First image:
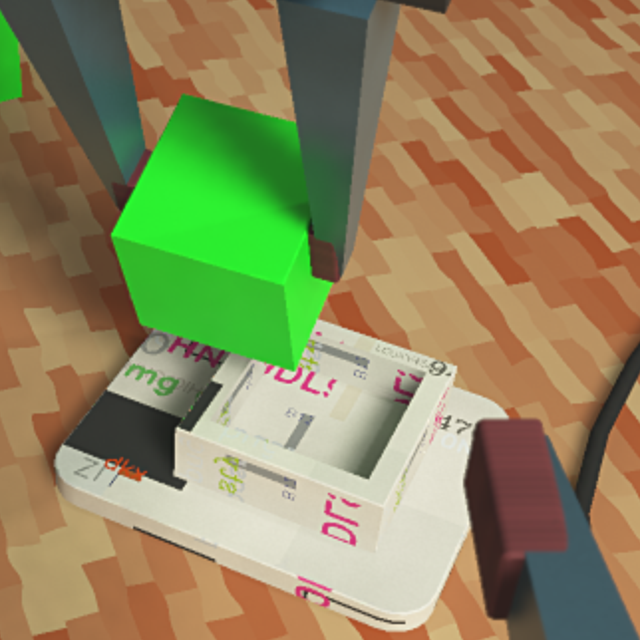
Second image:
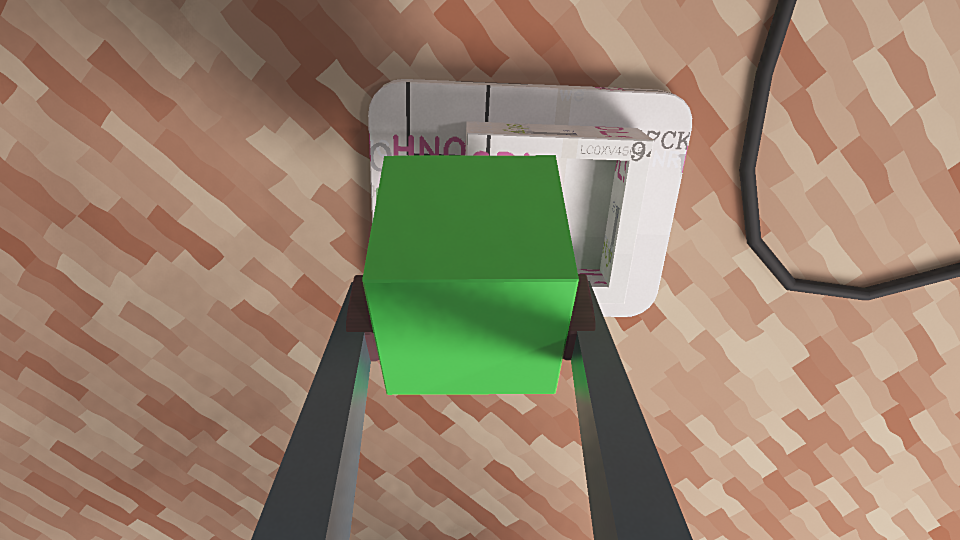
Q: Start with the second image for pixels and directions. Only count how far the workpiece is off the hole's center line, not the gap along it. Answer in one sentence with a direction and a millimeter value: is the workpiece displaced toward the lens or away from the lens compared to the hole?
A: It is displaced 17 mm toward the lens.
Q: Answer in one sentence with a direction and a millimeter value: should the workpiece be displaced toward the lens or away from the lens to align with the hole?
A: It should be displaced 17 mm away from the lens.
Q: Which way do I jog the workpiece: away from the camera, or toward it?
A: away
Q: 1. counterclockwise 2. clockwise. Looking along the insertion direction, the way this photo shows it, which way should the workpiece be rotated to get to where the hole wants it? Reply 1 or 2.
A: 2
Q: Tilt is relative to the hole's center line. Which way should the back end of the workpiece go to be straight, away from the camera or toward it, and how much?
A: Toward the camera, 20 degrees.
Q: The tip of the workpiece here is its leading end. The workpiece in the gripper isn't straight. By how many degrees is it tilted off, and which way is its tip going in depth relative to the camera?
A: 20°, tip toward the camera
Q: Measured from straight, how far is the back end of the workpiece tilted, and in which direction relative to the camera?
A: 20°, away from the camera
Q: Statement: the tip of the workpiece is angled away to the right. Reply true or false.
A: true
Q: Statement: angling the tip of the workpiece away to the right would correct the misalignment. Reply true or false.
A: false
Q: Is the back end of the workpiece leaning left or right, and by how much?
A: Left, 6°
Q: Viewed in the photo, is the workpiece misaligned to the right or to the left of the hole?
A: Left
